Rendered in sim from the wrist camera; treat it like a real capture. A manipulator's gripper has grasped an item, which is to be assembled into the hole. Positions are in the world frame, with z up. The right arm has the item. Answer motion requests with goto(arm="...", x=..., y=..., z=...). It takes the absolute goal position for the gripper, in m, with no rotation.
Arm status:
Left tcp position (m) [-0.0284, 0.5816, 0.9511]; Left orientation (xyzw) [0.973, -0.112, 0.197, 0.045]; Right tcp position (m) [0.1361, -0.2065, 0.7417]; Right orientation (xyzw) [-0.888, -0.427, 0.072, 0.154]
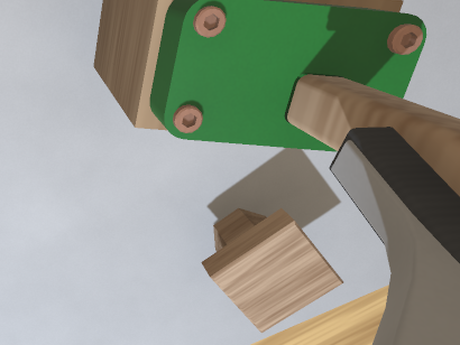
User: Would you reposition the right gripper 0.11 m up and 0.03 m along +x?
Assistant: goto(arm="right", x=0.1661, y=-0.2065, z=0.8517)
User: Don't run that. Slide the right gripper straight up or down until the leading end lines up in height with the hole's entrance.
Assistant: goto(arm="right", x=0.1361, y=-0.2065, z=0.7415)
